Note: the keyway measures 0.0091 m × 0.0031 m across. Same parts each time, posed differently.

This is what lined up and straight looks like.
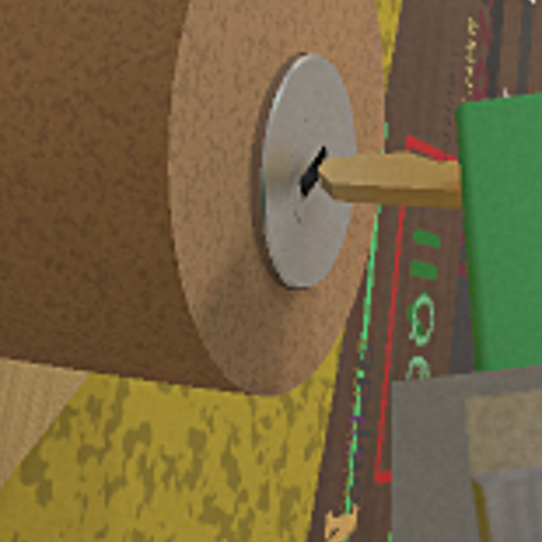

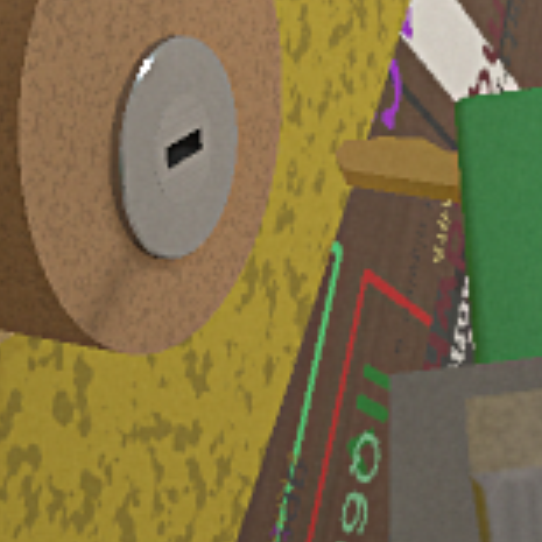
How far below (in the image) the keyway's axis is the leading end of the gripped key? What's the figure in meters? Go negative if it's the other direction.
-0.0010
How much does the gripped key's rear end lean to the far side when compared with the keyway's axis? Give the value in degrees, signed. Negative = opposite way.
-8.0
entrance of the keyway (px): [183, 148]

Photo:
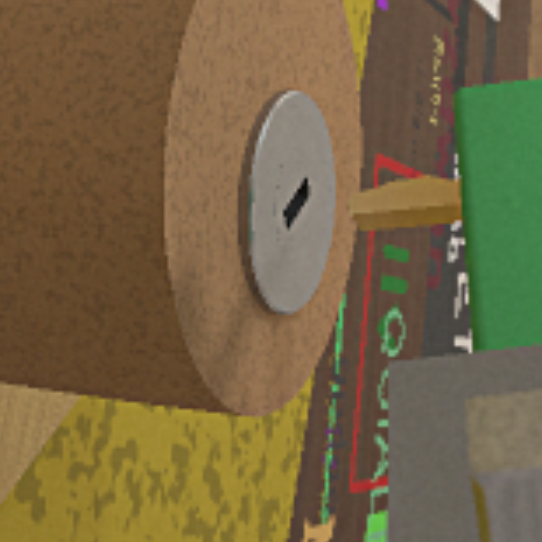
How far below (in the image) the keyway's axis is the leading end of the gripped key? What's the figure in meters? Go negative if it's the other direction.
0.0000
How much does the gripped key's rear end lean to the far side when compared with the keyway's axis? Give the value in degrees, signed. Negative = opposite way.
-18.6
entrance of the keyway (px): [296, 203]

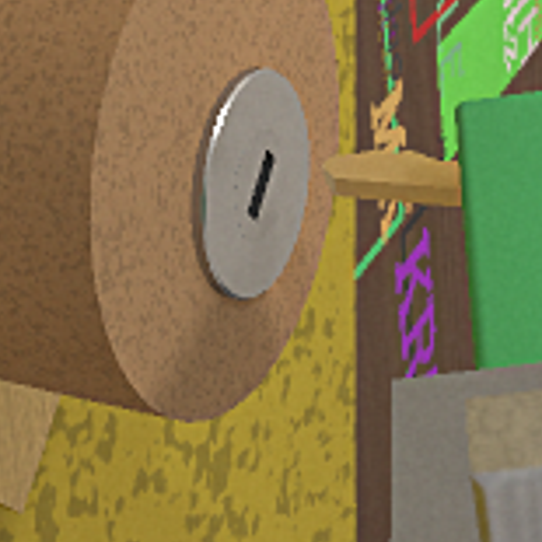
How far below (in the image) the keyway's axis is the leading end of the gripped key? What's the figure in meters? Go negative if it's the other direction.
-0.0031
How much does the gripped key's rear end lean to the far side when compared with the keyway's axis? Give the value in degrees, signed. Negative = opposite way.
-2.3
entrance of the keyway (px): [261, 185]

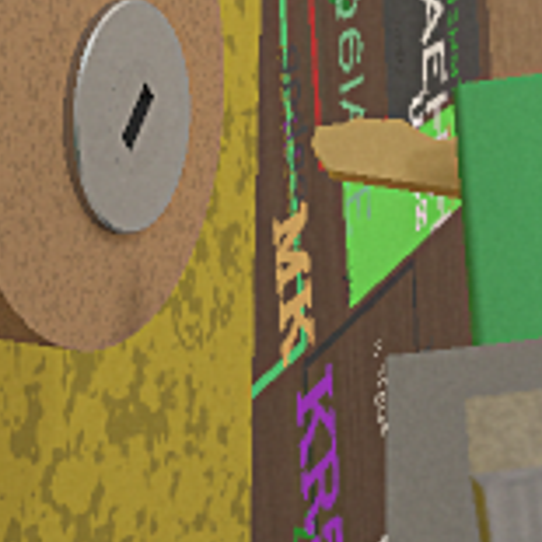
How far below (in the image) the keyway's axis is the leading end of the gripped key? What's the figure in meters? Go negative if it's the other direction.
0.0020
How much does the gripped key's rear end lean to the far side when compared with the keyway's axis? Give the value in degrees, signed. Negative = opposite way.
4.4
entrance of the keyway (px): [137, 116]

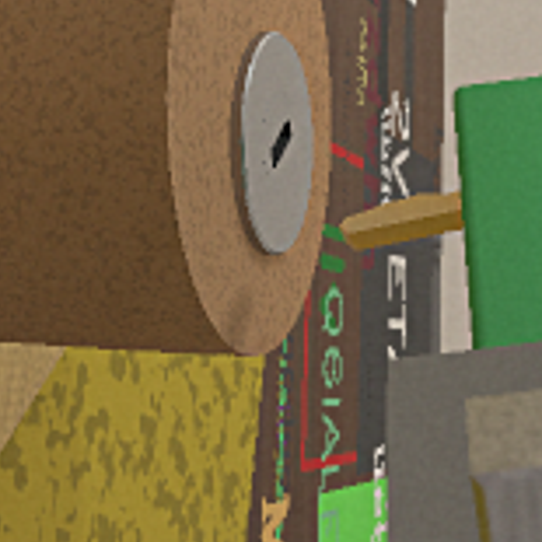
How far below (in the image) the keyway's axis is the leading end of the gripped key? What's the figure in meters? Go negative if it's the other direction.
0.0115
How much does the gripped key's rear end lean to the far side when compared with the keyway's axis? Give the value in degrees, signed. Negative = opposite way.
-17.3
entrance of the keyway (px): [281, 143]

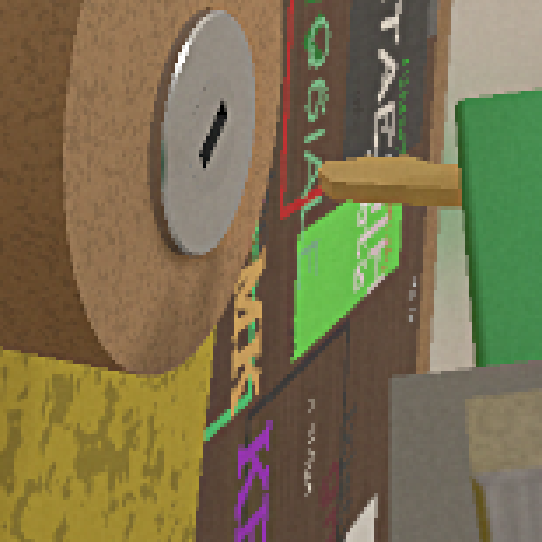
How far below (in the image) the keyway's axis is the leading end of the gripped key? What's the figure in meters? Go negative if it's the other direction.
0.0034
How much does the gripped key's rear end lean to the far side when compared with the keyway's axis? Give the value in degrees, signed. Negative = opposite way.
-5.8
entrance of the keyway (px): [213, 134]

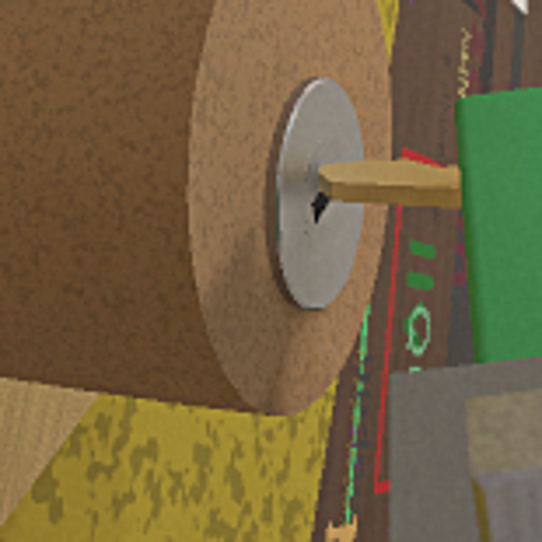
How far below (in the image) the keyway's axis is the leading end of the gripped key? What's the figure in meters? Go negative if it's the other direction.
-0.0022
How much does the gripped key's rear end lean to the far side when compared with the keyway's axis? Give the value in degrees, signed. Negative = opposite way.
-0.2
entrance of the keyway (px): [325, 194]
